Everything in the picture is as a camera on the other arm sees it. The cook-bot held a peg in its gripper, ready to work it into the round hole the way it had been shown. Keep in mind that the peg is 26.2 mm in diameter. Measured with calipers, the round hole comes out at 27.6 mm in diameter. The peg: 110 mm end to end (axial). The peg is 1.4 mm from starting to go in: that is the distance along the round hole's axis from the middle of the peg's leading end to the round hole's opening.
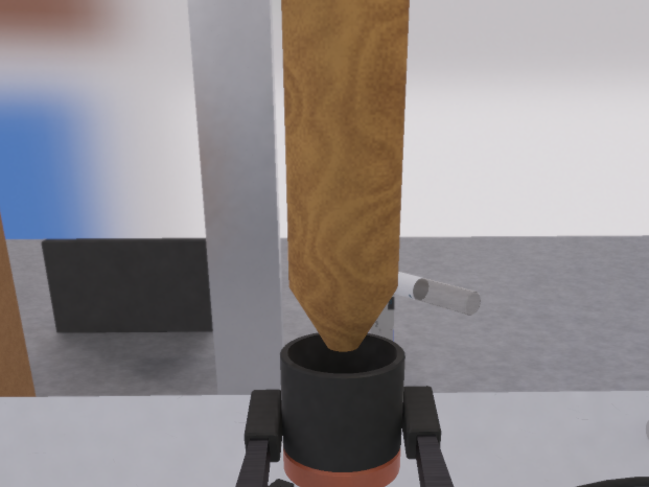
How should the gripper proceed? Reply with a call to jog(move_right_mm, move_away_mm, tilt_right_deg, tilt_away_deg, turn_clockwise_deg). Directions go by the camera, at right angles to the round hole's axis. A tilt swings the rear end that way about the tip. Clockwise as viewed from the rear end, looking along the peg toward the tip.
jog(-0.1, -0.4, 0, 0, 0)
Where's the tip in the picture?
(342, 345)
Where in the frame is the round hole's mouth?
(342, 351)
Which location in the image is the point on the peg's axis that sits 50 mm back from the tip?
(344, 134)
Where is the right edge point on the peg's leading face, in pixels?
(358, 345)
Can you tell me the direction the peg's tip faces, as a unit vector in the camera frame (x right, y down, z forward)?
[0.00, 0.91, 0.40]
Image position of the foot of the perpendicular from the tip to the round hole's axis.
(342, 346)
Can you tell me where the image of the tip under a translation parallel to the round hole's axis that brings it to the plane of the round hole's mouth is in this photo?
(342, 351)
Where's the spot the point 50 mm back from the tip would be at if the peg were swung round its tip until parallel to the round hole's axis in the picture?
(344, 134)
